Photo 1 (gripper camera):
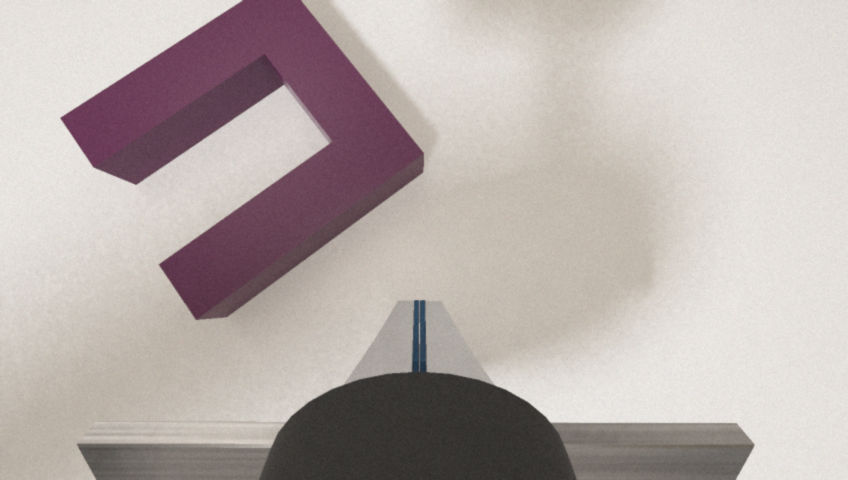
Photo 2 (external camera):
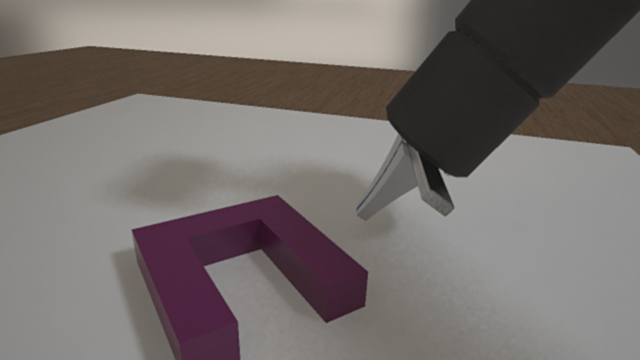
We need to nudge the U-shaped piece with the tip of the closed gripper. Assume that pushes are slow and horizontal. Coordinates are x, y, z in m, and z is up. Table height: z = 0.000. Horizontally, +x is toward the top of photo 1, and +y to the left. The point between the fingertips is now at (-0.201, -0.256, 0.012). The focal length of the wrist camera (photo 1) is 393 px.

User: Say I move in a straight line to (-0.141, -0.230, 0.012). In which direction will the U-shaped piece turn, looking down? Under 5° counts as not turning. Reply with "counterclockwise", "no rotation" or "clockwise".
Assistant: counterclockwise
